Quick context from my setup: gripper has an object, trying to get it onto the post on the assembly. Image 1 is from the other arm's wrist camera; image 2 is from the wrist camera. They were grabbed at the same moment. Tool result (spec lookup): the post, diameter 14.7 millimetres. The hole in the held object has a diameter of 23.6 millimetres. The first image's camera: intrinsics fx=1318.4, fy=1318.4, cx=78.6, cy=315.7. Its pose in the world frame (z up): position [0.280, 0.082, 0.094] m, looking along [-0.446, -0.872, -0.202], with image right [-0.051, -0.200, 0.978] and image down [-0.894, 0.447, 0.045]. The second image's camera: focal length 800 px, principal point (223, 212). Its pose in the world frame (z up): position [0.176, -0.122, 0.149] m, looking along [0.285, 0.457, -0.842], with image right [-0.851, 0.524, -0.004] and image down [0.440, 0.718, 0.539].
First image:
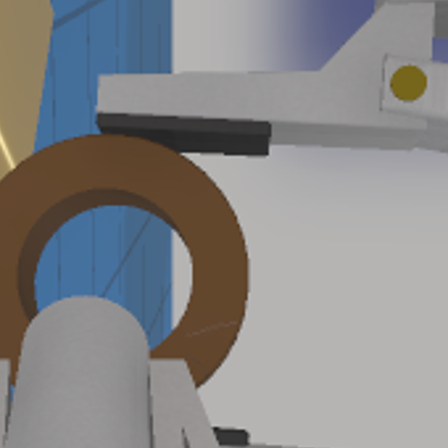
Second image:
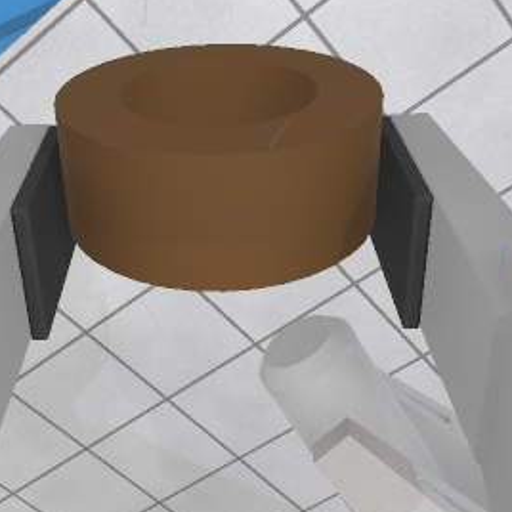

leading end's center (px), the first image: (103, 275)
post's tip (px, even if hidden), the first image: (86, 344)
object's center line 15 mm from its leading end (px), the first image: (114, 285)
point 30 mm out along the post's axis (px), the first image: (94, 243)
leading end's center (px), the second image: (222, 209)
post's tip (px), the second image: (297, 341)
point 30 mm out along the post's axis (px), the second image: (182, 166)
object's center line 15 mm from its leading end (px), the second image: (218, 98)
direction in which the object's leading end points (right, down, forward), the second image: [0.03, 0.88, 0.47]
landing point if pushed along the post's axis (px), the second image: (308, 342)
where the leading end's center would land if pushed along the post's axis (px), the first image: (98, 357)
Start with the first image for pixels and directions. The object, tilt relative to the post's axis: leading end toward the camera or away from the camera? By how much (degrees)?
toward, 30 deg
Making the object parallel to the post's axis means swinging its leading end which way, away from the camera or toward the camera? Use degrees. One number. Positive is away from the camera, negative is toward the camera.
30
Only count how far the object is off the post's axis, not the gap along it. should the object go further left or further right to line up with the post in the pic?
further left
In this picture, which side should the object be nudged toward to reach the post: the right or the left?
It should be nudged toward the left.
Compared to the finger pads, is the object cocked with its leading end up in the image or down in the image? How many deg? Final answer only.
0 deg
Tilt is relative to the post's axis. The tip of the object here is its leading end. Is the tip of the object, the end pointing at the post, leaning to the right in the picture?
No
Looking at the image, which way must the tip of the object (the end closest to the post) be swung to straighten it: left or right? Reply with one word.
right
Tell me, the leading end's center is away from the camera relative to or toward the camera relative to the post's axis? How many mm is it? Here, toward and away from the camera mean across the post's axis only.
away, 1.5 mm
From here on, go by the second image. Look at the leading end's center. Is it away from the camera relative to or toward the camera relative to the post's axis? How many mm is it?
toward, 1.9 mm
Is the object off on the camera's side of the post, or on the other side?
the camera's side
